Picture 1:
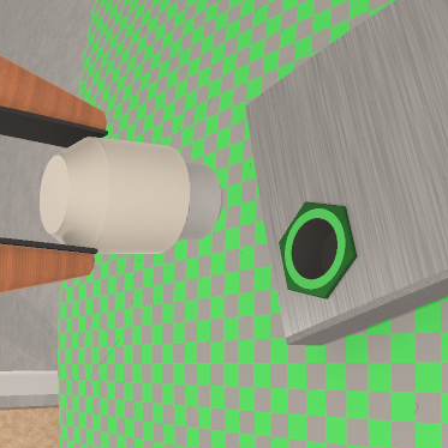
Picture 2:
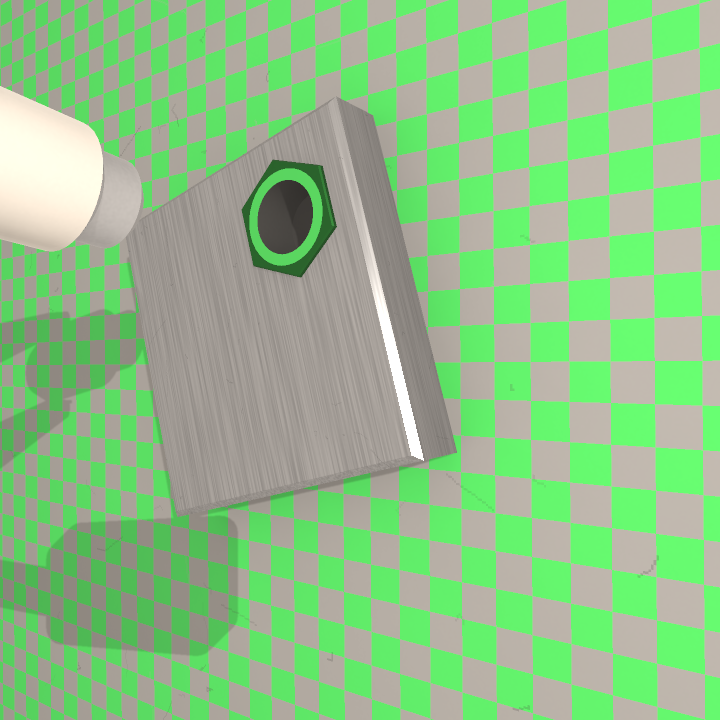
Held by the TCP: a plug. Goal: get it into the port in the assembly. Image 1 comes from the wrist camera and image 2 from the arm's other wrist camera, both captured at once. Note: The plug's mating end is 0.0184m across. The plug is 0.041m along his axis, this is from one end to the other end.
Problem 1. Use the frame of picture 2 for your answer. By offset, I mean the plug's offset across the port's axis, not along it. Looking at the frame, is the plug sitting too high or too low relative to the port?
Too low
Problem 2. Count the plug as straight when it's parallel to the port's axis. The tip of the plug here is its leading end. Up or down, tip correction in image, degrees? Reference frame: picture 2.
Up 6°
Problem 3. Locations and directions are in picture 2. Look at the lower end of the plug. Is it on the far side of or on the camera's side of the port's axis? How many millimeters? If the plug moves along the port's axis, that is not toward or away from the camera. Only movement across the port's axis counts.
3.4 mm to the far side
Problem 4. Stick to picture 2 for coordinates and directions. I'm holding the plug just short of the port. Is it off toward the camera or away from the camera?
It's off away from the camera.
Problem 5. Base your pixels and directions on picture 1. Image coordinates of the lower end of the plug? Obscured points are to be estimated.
(206, 202)
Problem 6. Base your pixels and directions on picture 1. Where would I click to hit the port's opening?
(313, 248)
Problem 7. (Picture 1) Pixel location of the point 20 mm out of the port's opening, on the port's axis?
(265, 238)
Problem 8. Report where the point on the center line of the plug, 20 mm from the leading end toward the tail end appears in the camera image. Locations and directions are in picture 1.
(137, 198)
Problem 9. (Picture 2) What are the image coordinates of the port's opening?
(284, 217)
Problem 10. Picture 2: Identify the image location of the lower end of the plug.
(123, 207)
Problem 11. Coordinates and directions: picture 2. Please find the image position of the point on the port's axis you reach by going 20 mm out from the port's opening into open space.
(227, 202)
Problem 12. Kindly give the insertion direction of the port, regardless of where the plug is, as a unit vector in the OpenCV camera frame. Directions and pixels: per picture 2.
[0.58, 0.00, 0.82]
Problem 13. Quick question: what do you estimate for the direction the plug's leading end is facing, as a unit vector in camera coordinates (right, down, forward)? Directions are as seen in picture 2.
[0.56, 0.11, 0.82]
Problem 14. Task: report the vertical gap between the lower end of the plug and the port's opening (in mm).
44.5
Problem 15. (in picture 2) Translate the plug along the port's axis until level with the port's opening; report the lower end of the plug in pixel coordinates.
(270, 238)
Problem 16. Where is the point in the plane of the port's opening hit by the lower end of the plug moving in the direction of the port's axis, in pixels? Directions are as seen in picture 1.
(326, 230)
